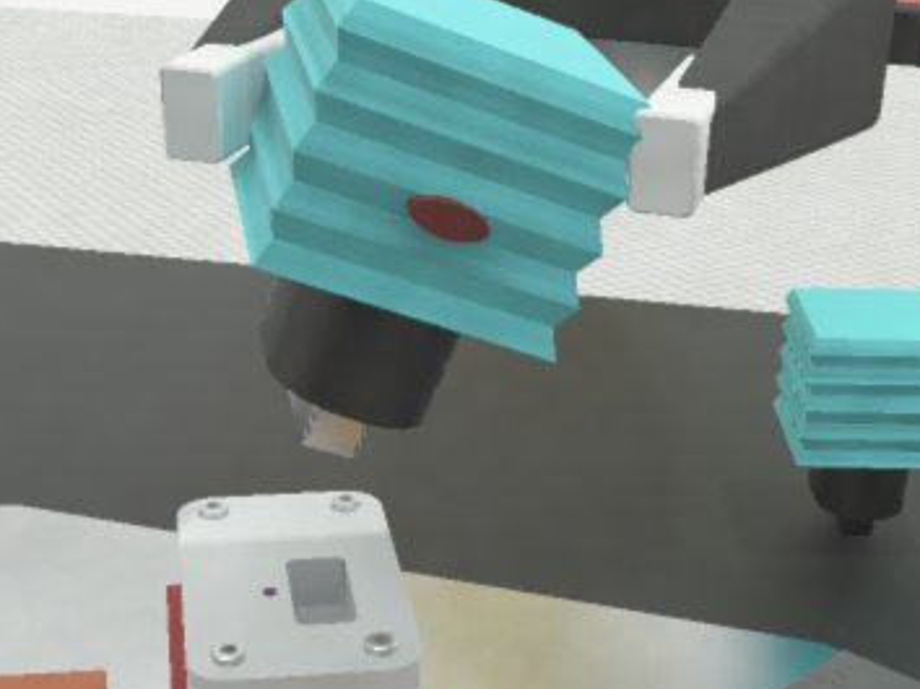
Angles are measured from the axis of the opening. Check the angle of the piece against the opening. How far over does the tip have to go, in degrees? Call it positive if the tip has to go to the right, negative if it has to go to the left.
+21°

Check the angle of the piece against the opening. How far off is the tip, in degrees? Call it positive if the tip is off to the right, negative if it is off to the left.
-21°

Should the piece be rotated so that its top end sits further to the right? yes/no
no

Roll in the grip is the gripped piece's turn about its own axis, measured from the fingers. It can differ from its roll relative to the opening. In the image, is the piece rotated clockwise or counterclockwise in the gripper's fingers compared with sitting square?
counterclockwise

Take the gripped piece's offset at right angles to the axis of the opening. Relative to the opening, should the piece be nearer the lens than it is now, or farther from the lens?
Farther

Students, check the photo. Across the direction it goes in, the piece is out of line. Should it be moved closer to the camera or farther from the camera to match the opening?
Farther

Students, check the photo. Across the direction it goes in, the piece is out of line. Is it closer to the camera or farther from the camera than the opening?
Closer
